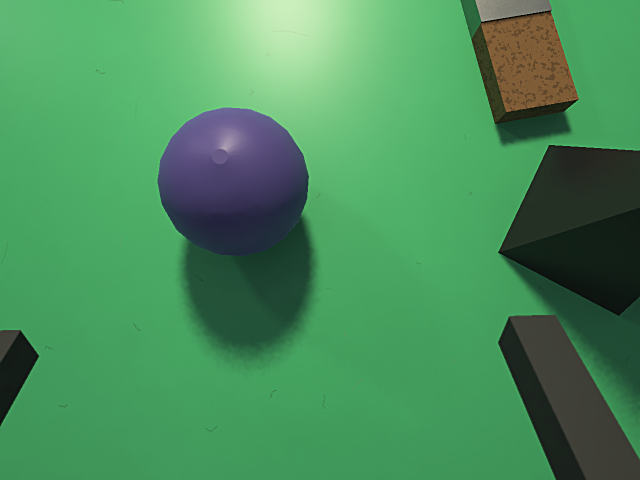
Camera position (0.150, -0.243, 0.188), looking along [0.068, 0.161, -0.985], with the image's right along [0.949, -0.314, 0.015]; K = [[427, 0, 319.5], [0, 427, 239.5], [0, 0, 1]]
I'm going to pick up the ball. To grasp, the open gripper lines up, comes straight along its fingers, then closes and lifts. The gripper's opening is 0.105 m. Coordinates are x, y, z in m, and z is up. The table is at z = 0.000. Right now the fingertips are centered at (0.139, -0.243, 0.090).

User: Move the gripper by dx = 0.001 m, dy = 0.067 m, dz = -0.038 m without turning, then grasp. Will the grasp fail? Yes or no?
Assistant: Yes
